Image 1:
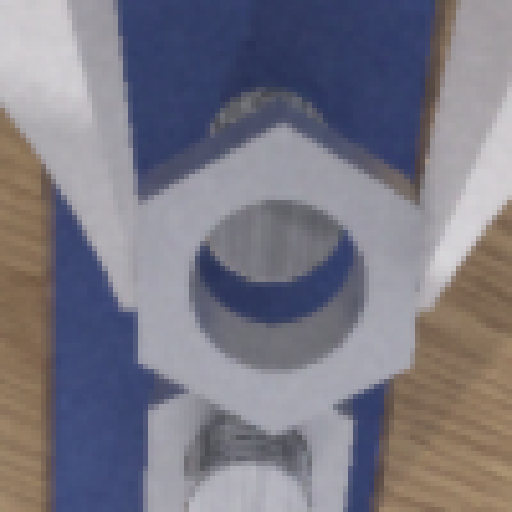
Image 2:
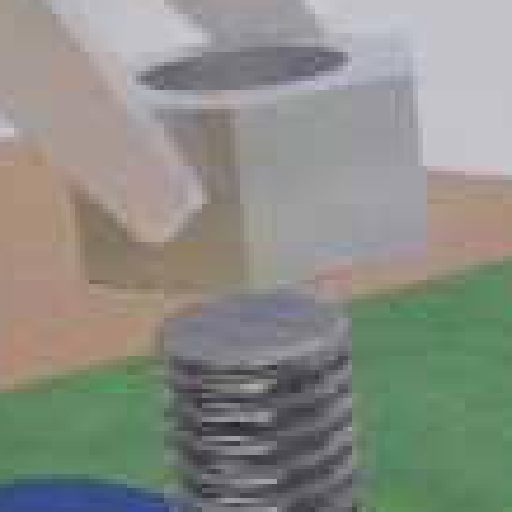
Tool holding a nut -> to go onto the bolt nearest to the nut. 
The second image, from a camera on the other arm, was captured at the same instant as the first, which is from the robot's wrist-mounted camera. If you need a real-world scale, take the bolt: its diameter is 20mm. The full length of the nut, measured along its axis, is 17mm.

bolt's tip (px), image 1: [272, 214]
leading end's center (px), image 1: [274, 247]
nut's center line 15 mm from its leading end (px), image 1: [277, 283]
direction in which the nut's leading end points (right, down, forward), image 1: [0.00, -0.44, 0.90]
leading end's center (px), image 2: [260, 241]
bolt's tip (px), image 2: [250, 321]
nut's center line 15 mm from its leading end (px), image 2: [244, 89]
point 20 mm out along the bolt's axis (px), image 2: [235, 122]
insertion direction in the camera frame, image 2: [0.06, 0.96, 0.28]
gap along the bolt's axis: 8.3 mm
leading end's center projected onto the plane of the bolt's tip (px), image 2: [266, 323]
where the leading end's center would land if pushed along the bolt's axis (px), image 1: [272, 227]
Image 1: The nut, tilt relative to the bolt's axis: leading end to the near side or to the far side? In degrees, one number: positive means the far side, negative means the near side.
2
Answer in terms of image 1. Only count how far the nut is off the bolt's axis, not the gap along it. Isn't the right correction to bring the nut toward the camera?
Yes
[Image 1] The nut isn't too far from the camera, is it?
Yes, it is.
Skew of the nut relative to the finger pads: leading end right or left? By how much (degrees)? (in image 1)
0°
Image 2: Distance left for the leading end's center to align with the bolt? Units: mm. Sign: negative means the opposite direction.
1.6
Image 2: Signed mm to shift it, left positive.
1.6 mm
